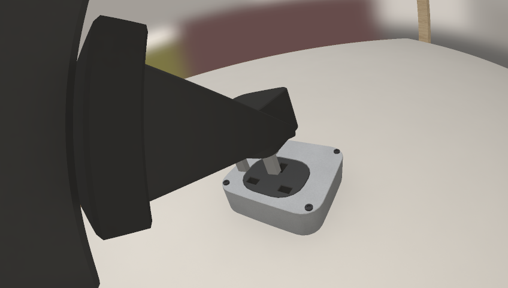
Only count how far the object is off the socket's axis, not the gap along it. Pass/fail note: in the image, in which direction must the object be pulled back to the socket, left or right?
Right
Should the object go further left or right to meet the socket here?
right
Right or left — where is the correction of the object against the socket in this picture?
Right
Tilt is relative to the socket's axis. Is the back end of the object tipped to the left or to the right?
left
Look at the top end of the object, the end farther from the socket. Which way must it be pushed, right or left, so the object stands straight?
Right
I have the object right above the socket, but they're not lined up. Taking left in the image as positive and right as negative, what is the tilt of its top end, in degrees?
7°
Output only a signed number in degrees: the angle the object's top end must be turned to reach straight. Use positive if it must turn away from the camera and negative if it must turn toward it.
-7
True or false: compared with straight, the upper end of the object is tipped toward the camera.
False
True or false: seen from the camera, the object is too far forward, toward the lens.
False
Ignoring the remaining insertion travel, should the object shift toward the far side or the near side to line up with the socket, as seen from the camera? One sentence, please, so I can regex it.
It should shift toward the near side.
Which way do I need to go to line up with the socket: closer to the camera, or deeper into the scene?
Closer to the camera.
